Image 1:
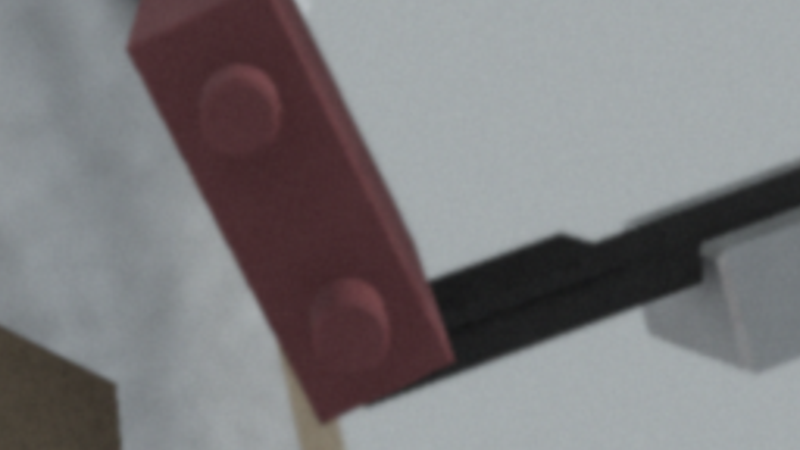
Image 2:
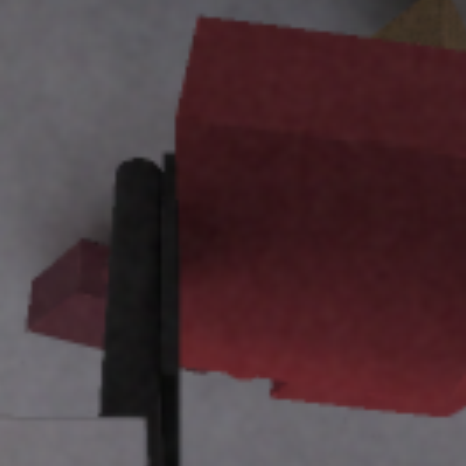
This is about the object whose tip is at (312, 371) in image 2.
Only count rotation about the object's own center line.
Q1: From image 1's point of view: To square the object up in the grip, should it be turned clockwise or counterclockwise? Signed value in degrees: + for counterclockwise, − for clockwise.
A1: -10

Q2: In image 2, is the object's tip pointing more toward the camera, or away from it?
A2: away

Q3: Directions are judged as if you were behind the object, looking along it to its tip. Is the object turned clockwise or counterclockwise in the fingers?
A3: clockwise

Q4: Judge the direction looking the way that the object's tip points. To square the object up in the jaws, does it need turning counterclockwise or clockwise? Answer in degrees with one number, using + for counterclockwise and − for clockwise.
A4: 10

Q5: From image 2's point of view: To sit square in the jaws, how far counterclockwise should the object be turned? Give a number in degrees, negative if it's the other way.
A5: 10
